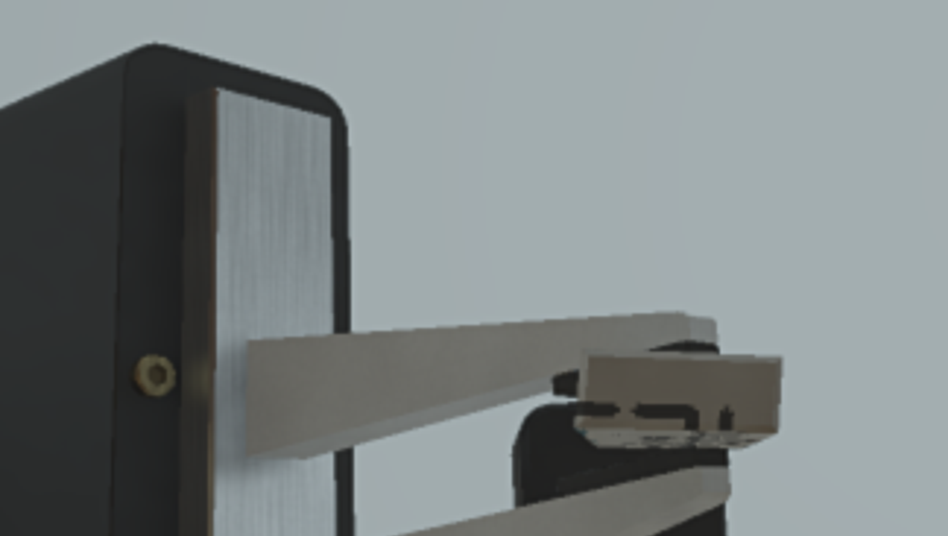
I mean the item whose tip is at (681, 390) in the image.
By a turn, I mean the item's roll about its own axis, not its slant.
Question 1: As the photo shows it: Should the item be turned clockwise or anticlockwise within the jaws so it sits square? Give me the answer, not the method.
Anticlockwise

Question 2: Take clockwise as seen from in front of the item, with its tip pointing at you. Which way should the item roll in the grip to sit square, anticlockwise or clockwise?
Anticlockwise

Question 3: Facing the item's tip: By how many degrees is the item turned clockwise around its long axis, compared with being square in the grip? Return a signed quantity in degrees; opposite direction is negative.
8.2
